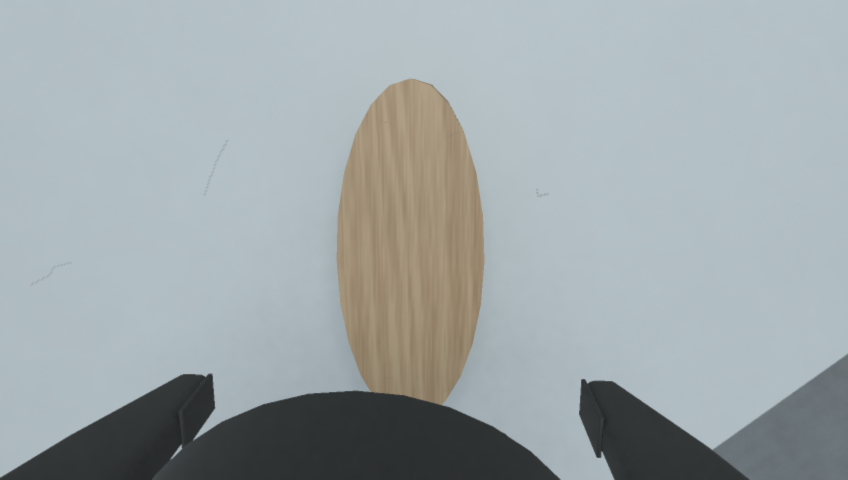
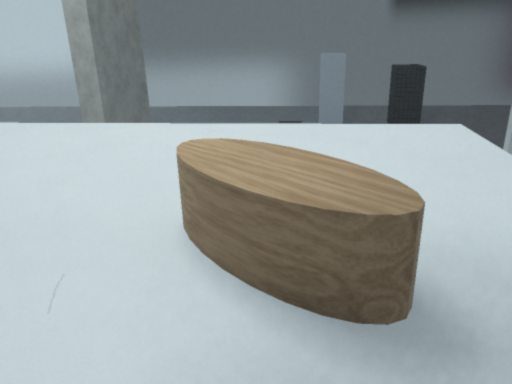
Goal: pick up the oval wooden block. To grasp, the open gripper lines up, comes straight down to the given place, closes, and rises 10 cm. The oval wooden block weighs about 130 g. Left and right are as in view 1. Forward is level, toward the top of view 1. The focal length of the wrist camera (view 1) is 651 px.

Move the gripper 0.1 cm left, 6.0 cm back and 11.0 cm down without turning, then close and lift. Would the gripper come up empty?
Yes.
